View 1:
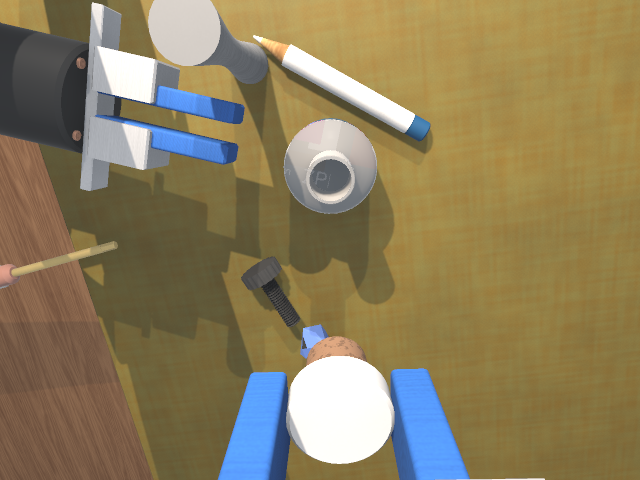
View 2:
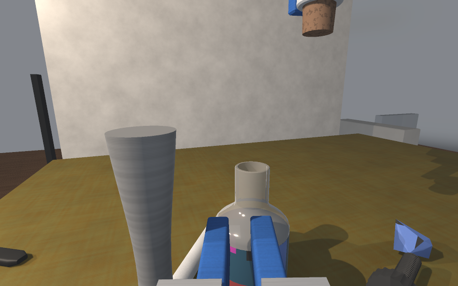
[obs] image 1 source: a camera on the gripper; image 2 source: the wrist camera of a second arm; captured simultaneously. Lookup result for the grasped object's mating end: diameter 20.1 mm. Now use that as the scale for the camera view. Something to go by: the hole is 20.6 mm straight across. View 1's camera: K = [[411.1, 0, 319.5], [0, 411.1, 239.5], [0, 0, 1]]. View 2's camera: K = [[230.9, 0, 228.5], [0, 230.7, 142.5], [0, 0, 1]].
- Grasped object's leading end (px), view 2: [317, 33]
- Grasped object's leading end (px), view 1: [336, 362]
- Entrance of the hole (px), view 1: [330, 180]
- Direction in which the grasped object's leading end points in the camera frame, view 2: [0.01, 0.98, 0.20]
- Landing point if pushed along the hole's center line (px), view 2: [307, 161]
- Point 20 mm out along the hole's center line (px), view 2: [252, 138]
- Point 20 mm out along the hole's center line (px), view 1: [330, 187]
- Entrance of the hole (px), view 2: [252, 166]
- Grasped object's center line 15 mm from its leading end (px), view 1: [338, 394]
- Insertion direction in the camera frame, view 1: [0.02, -0.30, 0.95]

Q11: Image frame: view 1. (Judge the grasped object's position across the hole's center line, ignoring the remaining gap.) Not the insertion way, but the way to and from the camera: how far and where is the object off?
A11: 43.4 mm too far from the camera

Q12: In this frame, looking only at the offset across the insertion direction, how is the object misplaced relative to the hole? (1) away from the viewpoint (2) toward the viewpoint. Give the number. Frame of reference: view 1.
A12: 1
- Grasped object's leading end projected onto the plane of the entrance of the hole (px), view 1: [333, 263]
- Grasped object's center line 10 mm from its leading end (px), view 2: [318, 16]

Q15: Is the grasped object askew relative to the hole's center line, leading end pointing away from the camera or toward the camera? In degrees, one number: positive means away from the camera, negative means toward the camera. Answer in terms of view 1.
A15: -0.1
